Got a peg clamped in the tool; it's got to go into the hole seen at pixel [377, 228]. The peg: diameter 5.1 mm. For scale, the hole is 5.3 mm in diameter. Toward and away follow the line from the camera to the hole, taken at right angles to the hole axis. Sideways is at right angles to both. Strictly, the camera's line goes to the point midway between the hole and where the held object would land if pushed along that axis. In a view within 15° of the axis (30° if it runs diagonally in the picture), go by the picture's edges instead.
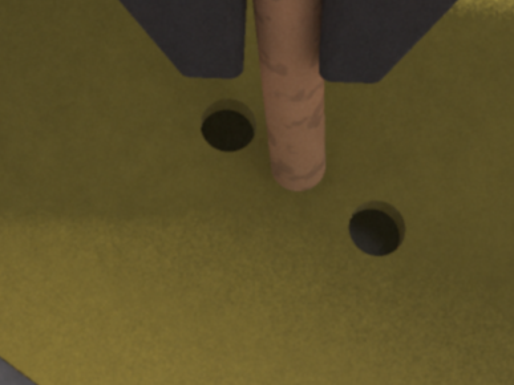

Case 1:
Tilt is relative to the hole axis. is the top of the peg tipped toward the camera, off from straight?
no
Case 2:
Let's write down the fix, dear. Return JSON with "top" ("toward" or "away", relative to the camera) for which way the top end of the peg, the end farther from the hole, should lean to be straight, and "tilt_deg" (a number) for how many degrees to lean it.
{"top": "toward", "tilt_deg": 3}
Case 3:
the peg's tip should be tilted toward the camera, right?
no
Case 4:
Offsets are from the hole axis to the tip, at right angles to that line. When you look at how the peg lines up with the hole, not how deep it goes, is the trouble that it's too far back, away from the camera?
Yes
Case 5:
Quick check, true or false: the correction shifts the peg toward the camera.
True
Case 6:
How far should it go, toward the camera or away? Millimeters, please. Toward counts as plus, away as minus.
+1.9 mm
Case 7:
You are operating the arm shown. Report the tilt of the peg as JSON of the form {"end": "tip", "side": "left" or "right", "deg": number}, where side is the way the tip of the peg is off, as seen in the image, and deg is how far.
{"end": "tip", "side": "right", "deg": 9}
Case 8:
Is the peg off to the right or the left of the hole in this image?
The left
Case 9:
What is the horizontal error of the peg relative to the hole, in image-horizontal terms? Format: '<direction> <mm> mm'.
left 9.1 mm
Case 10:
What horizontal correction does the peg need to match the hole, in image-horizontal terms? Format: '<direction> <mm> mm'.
right 9.1 mm
